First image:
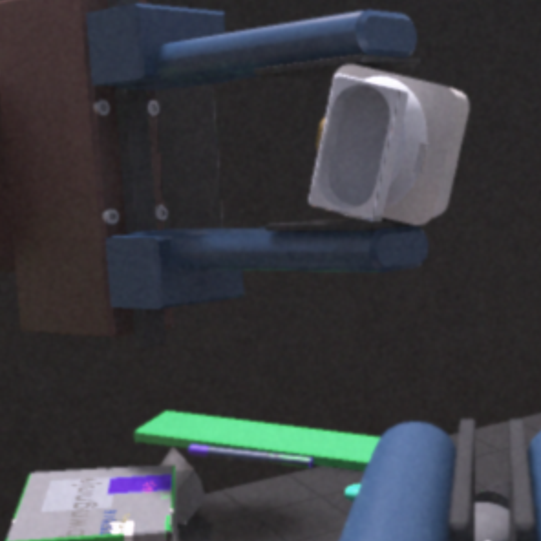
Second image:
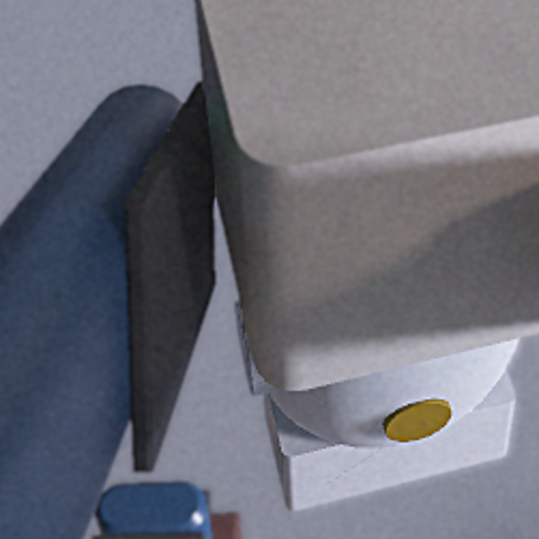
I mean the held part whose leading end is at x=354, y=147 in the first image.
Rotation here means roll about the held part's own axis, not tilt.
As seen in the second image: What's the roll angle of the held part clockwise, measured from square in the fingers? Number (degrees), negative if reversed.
-16
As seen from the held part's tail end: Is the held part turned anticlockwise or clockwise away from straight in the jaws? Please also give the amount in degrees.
16 deg anticlockwise
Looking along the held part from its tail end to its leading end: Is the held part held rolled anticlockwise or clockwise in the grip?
anticlockwise
